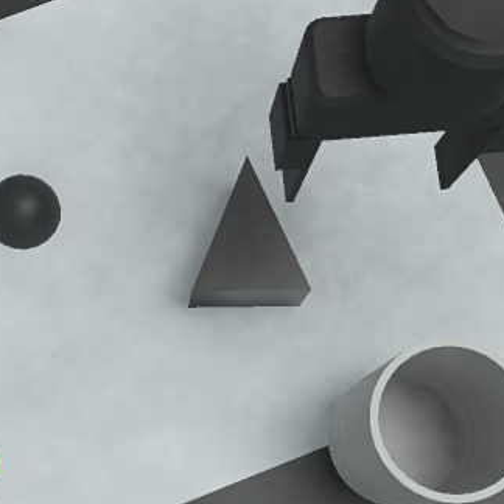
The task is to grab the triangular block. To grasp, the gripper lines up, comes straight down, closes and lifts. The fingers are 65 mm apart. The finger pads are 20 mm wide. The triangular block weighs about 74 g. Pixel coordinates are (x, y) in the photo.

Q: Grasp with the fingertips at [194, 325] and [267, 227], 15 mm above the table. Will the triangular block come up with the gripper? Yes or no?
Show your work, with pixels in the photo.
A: Way in: a finger hits the triangular block at [274, 213].
Answer: No
